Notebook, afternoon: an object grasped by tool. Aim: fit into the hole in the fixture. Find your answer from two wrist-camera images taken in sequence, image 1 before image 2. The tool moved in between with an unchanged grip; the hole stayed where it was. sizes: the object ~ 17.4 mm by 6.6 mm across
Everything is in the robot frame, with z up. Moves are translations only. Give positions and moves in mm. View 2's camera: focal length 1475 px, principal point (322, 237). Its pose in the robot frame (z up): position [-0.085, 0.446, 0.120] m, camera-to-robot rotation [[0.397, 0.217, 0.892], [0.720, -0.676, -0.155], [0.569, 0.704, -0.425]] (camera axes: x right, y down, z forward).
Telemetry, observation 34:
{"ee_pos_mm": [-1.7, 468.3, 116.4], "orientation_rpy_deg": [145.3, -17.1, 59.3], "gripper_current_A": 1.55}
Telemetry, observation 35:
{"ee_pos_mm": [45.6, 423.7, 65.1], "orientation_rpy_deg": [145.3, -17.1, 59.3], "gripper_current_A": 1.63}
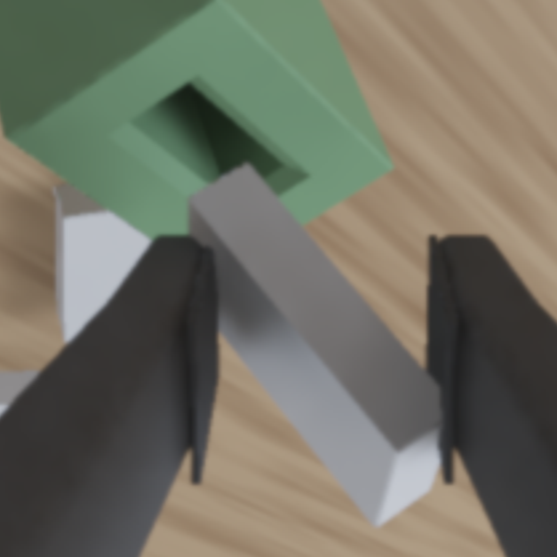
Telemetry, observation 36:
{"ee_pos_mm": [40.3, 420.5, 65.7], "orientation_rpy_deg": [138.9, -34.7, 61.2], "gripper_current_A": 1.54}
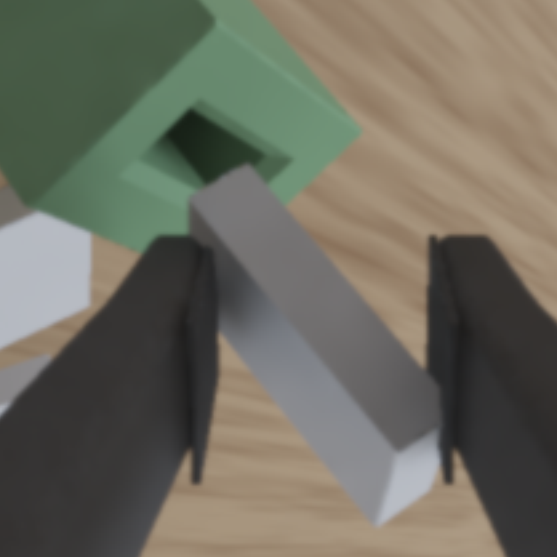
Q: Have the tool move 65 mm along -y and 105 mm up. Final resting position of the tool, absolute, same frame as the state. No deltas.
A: [40.3, 355.5, 170.7]

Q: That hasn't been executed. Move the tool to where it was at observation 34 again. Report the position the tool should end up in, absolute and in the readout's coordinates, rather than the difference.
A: [-1.7, 468.3, 116.4]
